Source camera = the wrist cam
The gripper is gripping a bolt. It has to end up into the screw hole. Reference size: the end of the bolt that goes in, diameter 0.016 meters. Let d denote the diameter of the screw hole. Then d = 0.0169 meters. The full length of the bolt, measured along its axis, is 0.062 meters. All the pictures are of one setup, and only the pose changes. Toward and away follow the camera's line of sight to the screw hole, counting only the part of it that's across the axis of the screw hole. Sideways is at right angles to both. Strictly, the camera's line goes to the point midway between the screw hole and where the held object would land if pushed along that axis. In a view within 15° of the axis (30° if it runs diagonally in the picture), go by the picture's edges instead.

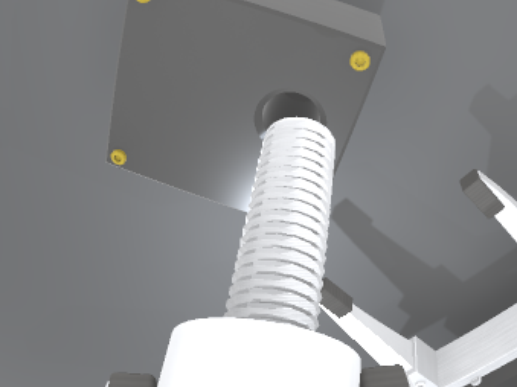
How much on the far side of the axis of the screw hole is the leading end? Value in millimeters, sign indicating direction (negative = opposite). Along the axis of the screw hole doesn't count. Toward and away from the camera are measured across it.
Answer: -11.1

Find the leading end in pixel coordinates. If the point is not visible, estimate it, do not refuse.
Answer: (299, 141)

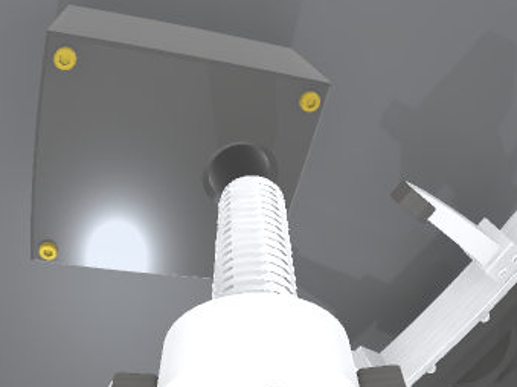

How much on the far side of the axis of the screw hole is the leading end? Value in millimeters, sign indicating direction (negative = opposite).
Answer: 0.0

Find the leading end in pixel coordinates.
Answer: (251, 201)

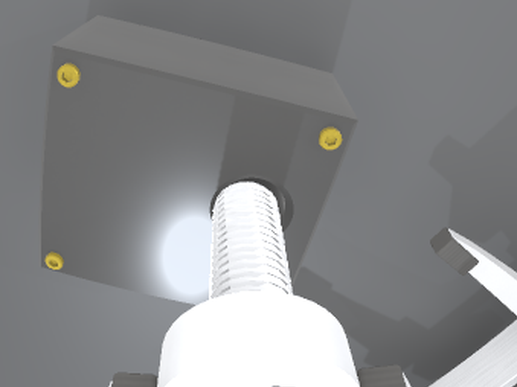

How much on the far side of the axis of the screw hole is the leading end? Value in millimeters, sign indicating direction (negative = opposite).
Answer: -1.2

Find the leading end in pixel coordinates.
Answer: (245, 208)

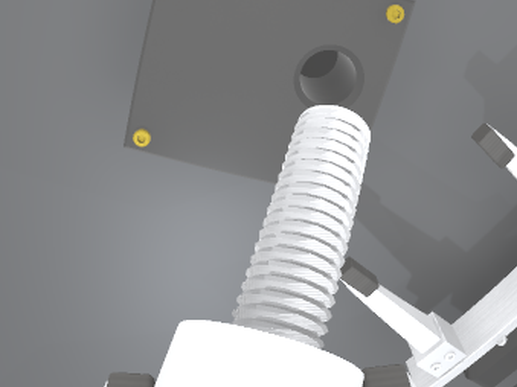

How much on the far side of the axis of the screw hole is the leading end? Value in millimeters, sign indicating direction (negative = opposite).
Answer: -3.0

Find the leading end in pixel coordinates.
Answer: (333, 129)

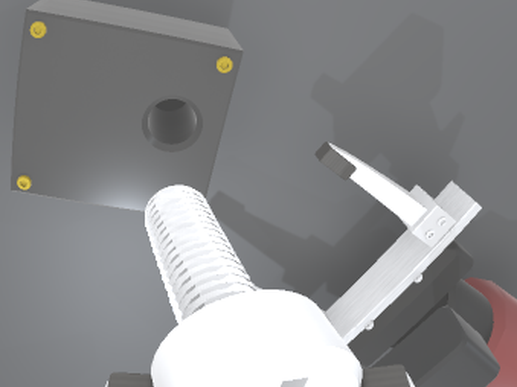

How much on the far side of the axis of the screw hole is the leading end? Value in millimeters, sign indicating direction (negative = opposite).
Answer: 0.7

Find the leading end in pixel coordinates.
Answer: (175, 212)

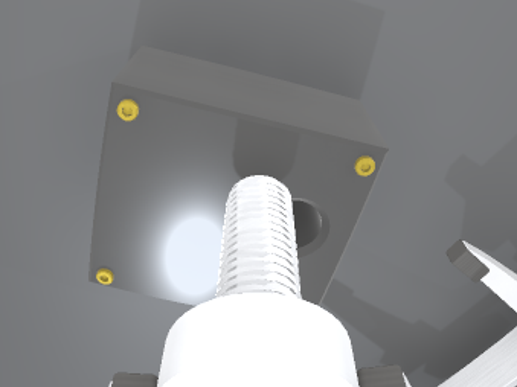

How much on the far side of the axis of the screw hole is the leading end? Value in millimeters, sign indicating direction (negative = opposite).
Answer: -15.6

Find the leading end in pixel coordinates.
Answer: (259, 201)

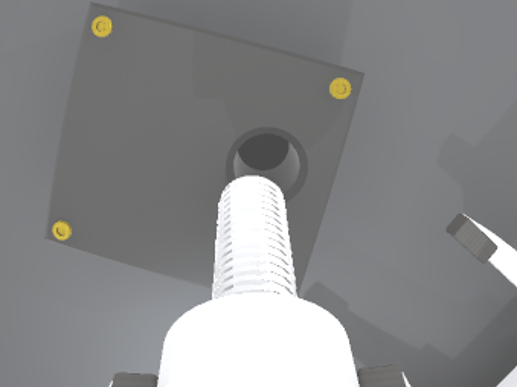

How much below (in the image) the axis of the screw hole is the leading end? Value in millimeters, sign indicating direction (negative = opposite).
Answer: 7.4

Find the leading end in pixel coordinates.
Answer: (251, 201)

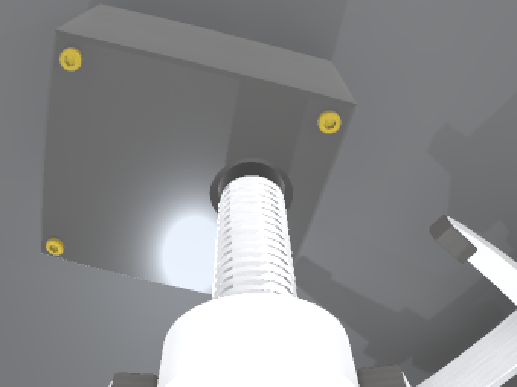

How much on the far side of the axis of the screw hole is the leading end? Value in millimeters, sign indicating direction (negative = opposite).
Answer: 0.0

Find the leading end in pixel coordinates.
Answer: (251, 201)
